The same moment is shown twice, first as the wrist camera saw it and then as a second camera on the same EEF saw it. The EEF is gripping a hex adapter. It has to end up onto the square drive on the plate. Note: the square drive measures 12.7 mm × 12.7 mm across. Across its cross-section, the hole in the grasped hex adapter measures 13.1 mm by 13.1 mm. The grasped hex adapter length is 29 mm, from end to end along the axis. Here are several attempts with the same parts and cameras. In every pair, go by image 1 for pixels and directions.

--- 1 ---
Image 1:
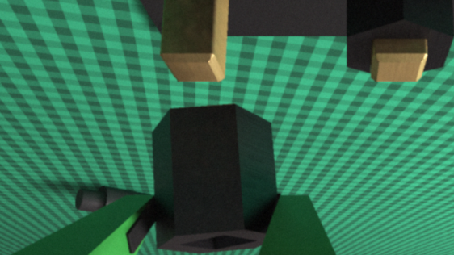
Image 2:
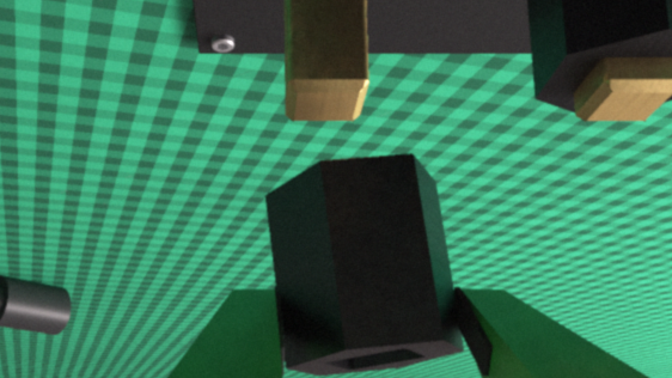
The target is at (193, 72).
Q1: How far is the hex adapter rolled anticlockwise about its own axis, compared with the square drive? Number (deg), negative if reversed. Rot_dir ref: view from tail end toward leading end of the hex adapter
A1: 26
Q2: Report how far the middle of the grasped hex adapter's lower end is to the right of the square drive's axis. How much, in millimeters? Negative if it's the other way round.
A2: 5
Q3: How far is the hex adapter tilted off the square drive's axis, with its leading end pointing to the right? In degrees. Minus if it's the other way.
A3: -6
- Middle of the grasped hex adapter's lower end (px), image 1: (212, 126)
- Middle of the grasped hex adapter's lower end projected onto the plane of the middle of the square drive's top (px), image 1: (214, 79)

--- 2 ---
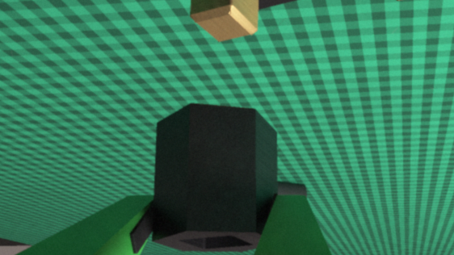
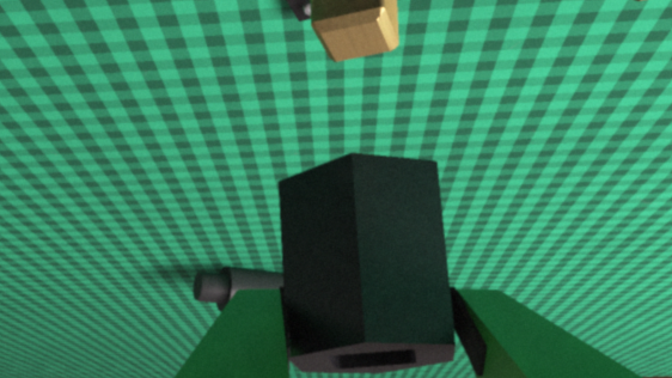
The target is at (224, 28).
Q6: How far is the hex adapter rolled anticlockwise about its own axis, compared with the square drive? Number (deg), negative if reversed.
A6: -9
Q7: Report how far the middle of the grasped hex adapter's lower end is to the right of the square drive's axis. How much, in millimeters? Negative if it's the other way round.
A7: 0
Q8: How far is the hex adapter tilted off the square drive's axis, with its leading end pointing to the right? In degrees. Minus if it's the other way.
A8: -2
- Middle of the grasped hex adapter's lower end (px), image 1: (218, 126)
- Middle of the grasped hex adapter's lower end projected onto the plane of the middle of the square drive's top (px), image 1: (223, 28)

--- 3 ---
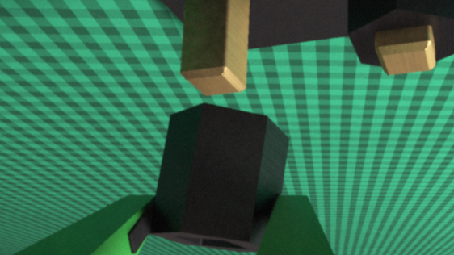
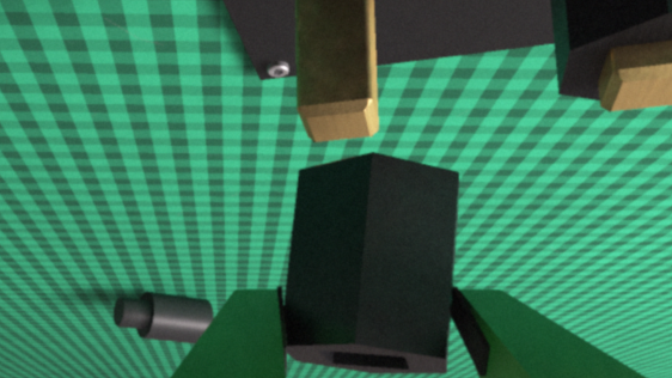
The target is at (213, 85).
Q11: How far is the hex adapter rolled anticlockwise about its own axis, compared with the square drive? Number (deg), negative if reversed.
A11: 0
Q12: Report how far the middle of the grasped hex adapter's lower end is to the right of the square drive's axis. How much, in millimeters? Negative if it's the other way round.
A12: 5
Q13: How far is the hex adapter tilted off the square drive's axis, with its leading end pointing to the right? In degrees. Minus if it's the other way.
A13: 6
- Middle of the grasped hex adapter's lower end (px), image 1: (231, 125)
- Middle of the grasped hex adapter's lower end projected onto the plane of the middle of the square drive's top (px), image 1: (233, 77)

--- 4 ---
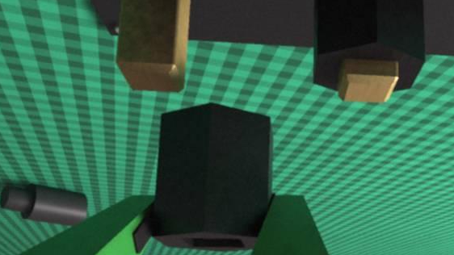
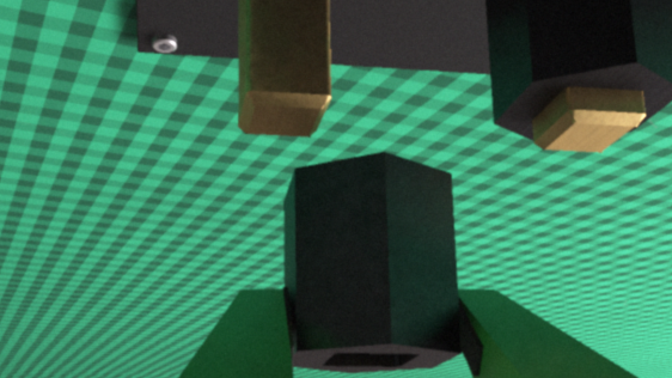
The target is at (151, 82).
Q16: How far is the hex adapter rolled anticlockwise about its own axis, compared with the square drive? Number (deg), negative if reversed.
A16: 2
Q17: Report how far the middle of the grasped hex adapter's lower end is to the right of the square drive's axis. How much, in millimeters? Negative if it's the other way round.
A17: 16
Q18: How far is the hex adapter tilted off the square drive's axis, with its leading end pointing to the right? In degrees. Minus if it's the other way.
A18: 0
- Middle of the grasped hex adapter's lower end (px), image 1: (220, 125)
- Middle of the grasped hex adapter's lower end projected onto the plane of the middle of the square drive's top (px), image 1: (221, 101)

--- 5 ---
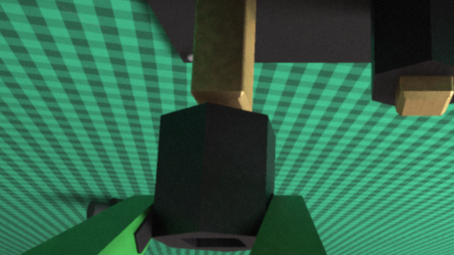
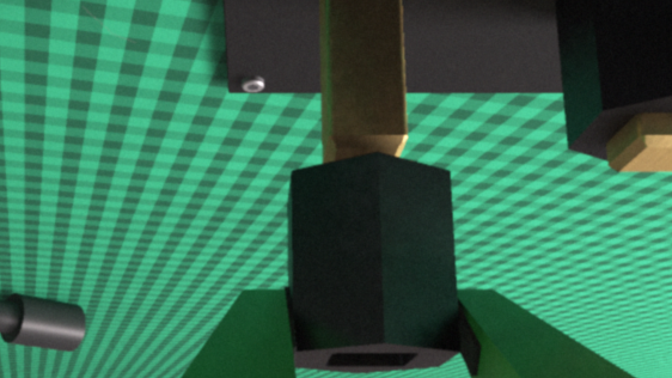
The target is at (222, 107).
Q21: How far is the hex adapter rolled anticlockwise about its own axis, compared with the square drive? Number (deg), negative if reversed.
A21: 0
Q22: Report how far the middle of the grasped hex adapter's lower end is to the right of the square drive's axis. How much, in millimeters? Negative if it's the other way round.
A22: 0
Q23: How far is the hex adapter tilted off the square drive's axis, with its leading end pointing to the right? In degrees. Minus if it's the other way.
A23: 0
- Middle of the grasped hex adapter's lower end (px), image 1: (221, 125)
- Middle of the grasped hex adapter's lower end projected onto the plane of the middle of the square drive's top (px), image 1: (222, 107)

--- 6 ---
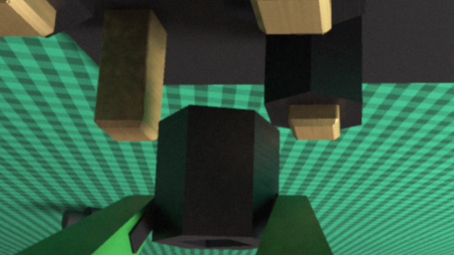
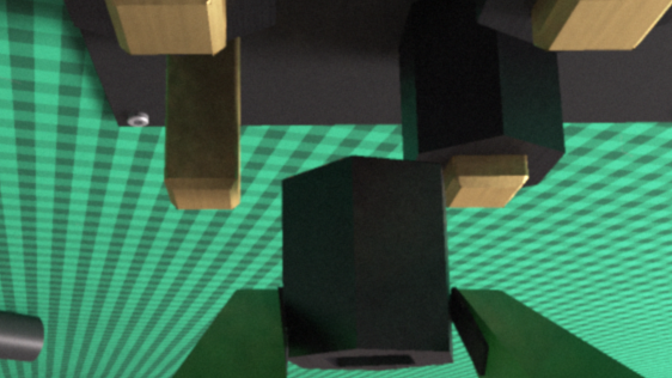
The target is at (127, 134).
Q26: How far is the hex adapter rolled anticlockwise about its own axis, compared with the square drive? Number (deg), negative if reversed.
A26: 15
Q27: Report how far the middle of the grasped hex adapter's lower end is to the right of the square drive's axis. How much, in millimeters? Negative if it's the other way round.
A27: 22
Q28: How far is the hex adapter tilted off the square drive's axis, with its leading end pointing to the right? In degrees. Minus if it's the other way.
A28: -1
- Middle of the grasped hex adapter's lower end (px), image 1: (220, 125)
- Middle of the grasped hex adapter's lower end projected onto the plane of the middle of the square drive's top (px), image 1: (221, 118)
